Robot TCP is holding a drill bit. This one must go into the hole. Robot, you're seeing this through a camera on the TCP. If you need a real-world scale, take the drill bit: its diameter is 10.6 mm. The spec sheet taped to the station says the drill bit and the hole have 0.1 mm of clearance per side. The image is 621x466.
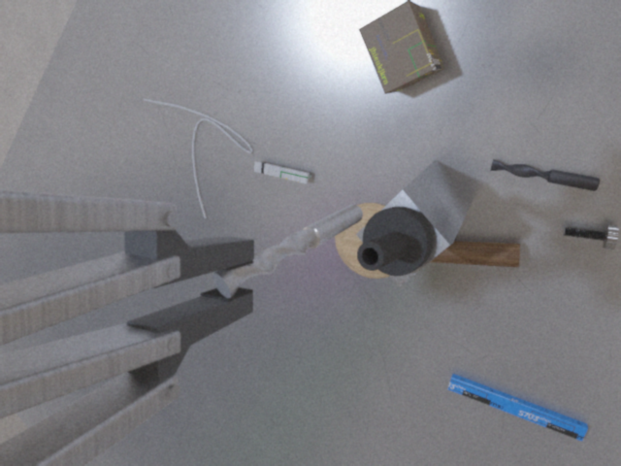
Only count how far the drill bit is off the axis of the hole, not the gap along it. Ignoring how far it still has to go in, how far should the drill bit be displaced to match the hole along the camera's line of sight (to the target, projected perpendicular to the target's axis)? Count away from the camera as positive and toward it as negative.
+9.4 mm
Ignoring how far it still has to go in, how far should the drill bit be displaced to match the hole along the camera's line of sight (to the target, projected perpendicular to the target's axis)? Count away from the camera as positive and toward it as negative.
+9.4 mm
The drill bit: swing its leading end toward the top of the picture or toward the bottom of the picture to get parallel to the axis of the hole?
down
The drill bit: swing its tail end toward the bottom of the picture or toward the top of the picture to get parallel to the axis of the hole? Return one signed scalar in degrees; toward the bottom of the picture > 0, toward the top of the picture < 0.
-6
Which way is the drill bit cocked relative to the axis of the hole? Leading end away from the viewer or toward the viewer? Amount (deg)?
1 deg away
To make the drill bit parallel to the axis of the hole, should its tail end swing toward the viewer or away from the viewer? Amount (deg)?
1 deg away
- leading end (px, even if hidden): (354, 213)
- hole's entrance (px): (370, 256)
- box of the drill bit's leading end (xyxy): [347, 205, 361, 220]
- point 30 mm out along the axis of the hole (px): (346, 267)
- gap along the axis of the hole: 18.1 mm
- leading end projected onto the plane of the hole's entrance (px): (368, 209)
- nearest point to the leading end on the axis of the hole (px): (356, 262)
